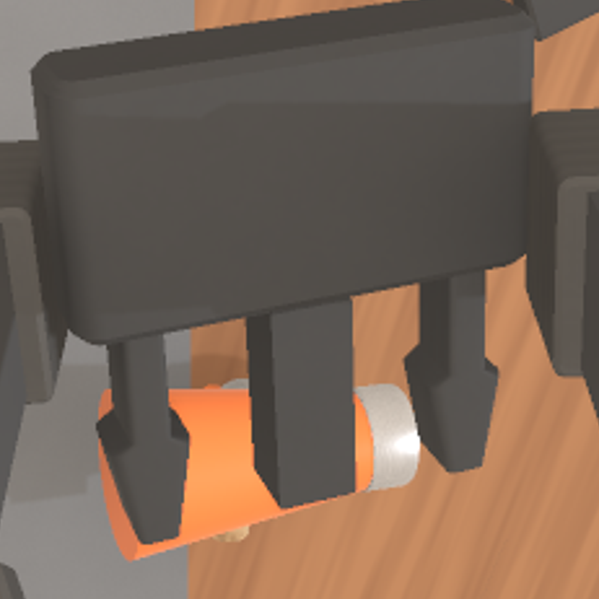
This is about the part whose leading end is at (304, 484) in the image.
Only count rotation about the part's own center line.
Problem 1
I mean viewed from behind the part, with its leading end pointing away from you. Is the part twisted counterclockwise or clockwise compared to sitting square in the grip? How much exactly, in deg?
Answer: 19 deg counterclockwise
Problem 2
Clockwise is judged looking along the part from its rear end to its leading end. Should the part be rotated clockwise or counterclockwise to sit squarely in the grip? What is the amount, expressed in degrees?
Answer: 19 deg clockwise
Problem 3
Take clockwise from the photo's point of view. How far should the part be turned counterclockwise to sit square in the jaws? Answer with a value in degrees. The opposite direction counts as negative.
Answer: -19
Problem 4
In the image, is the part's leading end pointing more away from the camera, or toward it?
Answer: Away
